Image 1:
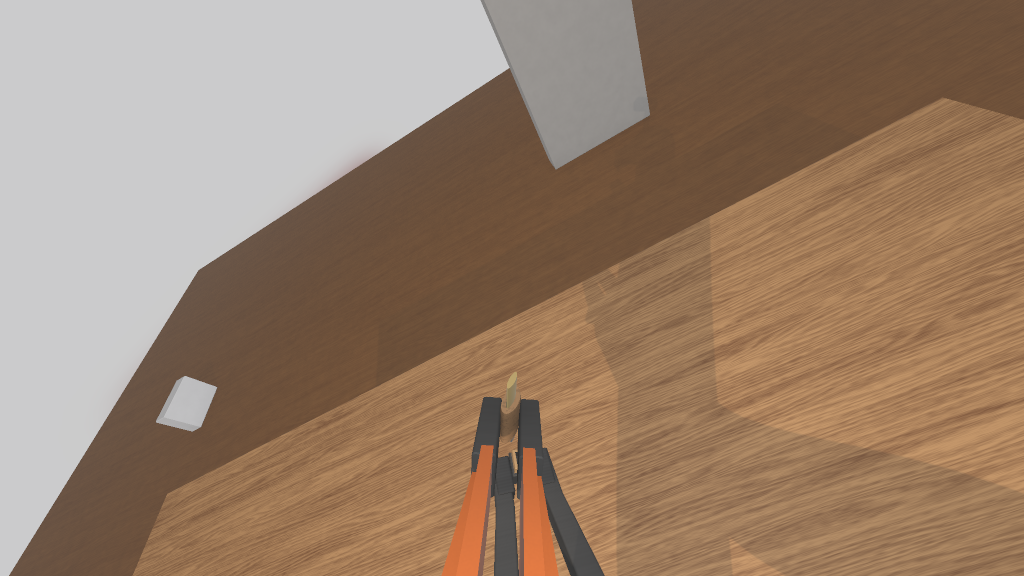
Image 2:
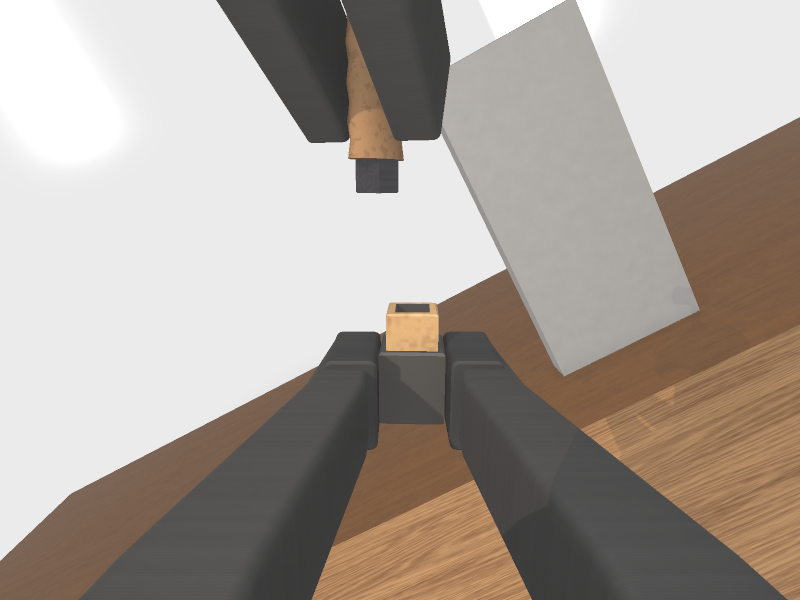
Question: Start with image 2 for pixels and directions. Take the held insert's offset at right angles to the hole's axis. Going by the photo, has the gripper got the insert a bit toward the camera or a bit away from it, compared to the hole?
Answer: A bit away from the camera, 5 mm.
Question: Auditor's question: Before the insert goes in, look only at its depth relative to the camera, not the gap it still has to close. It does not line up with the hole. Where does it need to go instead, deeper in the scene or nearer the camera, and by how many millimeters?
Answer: Nearer the camera, 5 mm
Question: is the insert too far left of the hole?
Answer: yes
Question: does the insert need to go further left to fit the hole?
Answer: no
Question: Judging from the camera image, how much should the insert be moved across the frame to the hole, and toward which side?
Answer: 8 mm toward the right
